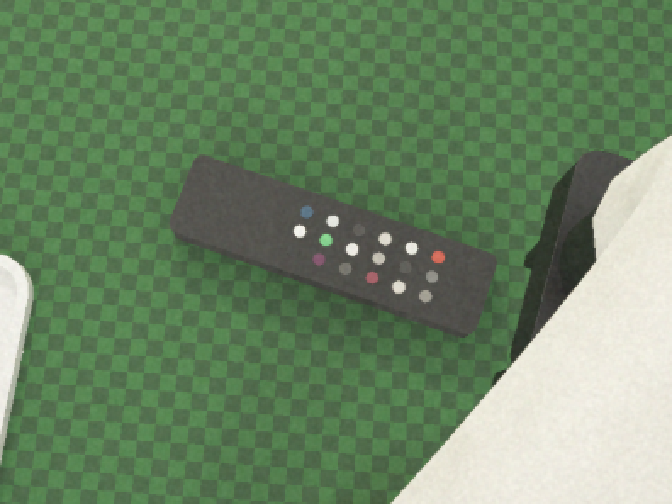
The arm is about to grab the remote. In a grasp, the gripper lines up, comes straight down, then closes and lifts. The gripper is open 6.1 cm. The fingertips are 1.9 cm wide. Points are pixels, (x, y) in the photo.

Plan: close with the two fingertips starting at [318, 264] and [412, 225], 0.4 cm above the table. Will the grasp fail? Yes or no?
Yes
